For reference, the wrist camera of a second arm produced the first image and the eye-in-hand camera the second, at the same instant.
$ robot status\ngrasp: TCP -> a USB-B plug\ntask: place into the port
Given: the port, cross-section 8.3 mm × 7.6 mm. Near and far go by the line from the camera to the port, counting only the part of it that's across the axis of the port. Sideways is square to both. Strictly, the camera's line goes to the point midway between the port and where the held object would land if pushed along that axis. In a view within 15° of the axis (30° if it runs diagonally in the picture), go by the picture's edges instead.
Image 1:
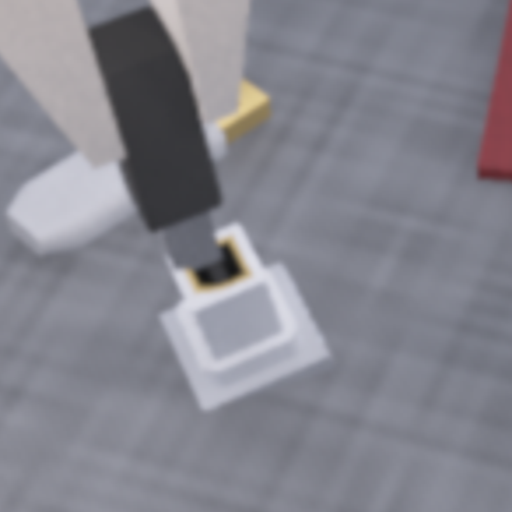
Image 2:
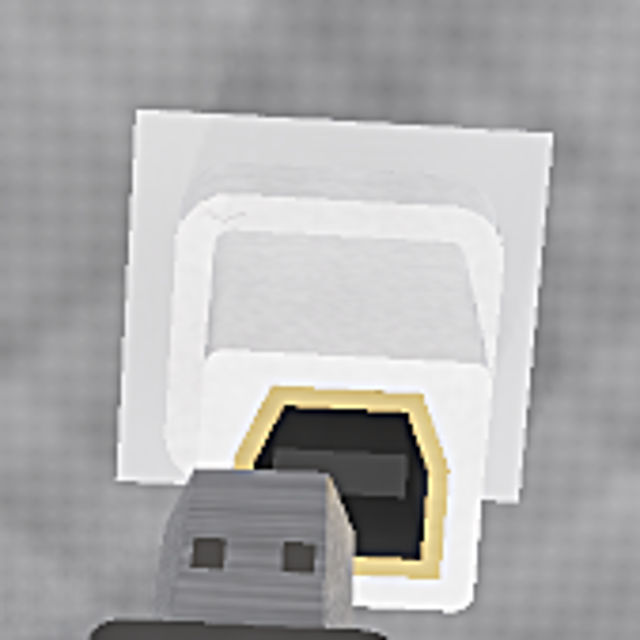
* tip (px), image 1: x=191, y=250
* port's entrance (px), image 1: x=215, y=266
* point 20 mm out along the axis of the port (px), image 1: x=180, y=179
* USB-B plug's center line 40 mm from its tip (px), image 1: x=132, y=54
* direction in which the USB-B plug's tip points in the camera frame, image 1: [0.06, 0.52, 0.85]
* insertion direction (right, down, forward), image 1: [0.14, 0.53, 0.84]
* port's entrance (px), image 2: x=340, y=482
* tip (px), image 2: x=259, y=541
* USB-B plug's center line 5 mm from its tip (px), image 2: x=252, y=623
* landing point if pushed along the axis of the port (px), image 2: x=262, y=423
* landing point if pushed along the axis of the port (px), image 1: x=207, y=290
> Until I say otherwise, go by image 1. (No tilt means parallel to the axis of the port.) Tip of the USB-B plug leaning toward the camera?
No
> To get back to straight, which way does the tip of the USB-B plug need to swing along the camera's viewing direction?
Toward the camera
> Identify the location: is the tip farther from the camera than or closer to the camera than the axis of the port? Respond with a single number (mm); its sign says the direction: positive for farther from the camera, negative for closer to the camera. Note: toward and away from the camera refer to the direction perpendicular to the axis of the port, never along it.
-4
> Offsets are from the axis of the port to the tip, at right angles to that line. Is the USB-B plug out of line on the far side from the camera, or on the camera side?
On the camera side, 4 mm.
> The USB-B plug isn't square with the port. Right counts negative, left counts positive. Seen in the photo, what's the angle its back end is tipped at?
-4°
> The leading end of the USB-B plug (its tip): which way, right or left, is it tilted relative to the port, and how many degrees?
Left, 4°
